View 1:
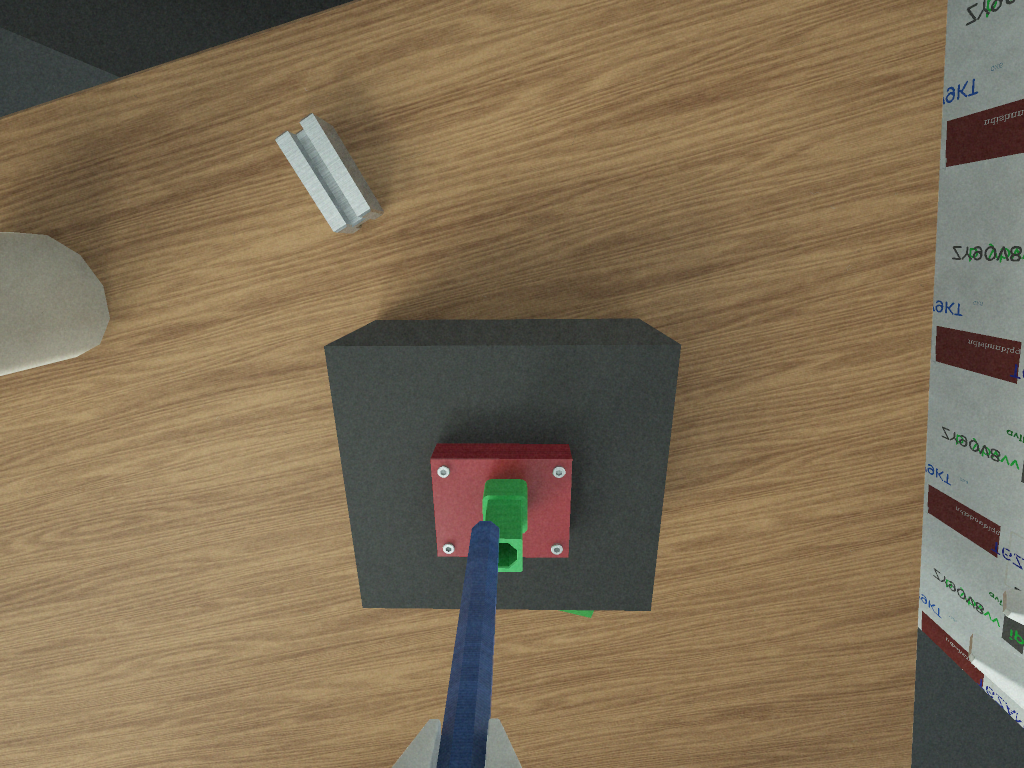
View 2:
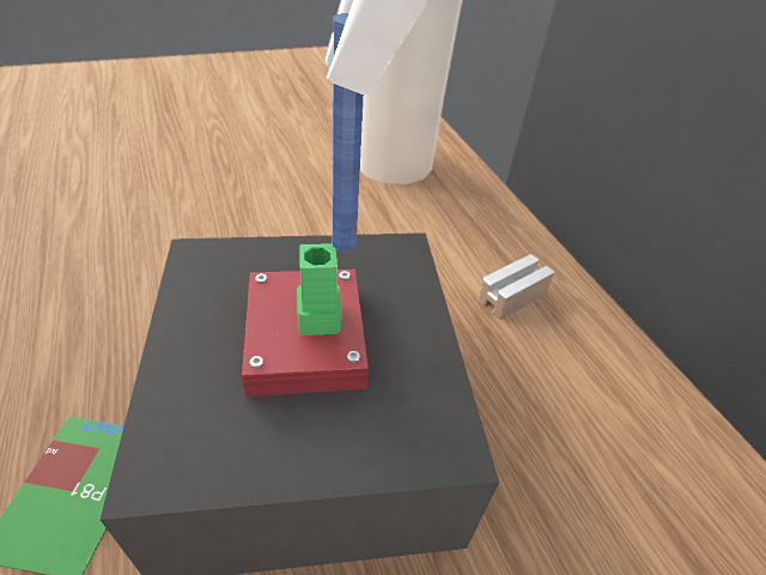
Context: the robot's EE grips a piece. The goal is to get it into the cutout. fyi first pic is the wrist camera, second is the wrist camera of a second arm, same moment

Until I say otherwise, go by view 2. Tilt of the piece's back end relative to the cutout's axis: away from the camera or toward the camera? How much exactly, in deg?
Toward, 1°
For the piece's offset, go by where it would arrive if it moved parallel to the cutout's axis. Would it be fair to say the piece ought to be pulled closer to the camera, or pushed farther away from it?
pulled
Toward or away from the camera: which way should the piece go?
Toward the camera
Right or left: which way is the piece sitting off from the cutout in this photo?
right
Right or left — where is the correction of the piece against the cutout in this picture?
Left
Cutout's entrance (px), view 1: (502, 555)
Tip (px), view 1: (485, 532)
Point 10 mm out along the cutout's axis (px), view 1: (501, 576)
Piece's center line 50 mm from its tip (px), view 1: (472, 673)
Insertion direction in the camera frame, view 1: [0.02, -0.31, 0.95]
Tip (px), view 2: (344, 243)
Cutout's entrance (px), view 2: (318, 255)
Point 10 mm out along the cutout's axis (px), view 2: (317, 235)
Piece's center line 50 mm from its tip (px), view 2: (347, 125)
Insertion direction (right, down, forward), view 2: [-0.07, 0.72, 0.69]
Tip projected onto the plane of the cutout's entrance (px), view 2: (344, 245)
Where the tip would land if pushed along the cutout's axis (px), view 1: (486, 530)
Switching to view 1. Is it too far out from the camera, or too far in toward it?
Too far in toward the camera, 9.8 mm.
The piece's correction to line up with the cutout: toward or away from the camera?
Away
